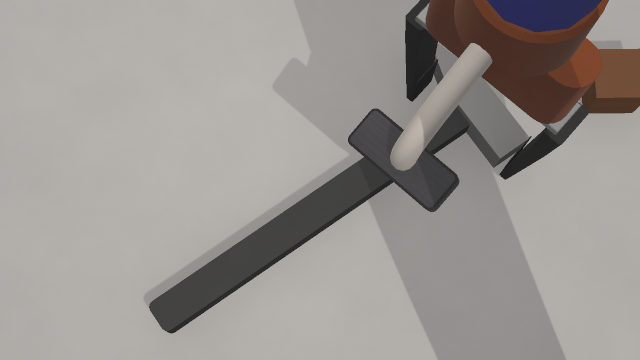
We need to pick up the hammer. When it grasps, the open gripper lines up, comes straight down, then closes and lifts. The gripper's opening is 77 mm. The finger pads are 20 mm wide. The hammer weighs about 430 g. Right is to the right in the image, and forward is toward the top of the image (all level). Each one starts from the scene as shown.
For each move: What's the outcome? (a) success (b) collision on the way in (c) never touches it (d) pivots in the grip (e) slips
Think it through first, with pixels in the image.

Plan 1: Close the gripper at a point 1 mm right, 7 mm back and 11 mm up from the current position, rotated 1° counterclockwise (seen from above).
Open fingertips: [425, 96] and [514, 169]
Their height above the table: 22 mm
Way in: clear.
The fingers overlap it by 3 mm from their tips.
They meet a corner or a slope.
That's too steep for friction to hold.
Answer: e

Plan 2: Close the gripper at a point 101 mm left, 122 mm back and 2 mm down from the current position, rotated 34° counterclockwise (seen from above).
Open fingertips: [258, 299] and [375, 314]
Their height above the table: 9 mm
Way in: clear.
Between the pads: nothing. They close 10 mm to the side of it.
Answer: c

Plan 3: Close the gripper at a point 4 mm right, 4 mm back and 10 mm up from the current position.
Open fingertips: [429, 92] and [517, 165]
Their height above the table: 21 mm
Way in: clear.
The fingers overlap it by 4 mm from their tips.
They meet a corner or a slope.
That's too steep for friction to hold.
Answer: e

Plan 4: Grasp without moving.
Open fingertips: [421, 91] and [508, 163]
Their height above the table: 11 mm
Way in: clear.
The fingers overlap it by 14 mm from their tips.
Width at the pads: 63 mm
Once gripped, the pads press on it about 15° from head-on.
Weight: about 430 g
Center of mass: [453, 123], 13 mm horizontally from the middle of where it's gripped
The pads can hold that.
Answer: a

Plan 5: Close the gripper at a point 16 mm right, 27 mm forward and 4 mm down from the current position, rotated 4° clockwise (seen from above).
Open fingertips: [445, 55] and [526, 130]
Their height above the table: 6 mm
Way in: a finger hits the hammer at [438, 55].
Answer: b

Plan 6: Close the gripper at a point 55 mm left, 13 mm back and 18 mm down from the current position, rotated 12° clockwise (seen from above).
Open fingertips: [350, 110] and [416, 196]
Their height above the table: -7 mm
Way in: a finger hits the table at [338, 115].
Answer: b
